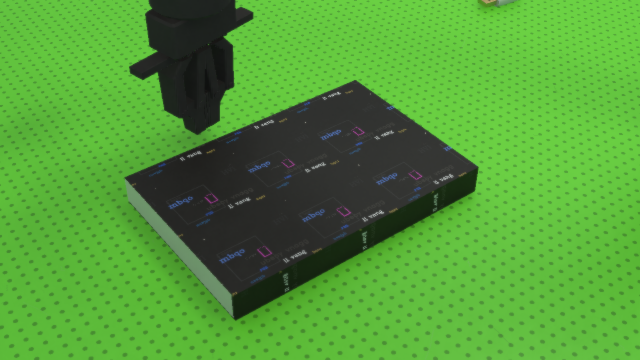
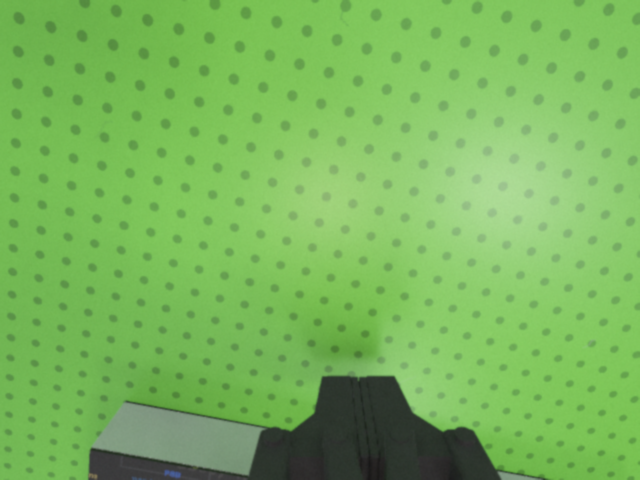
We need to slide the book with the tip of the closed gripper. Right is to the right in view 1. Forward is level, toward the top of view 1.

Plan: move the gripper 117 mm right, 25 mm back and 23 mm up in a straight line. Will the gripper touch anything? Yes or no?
Yes
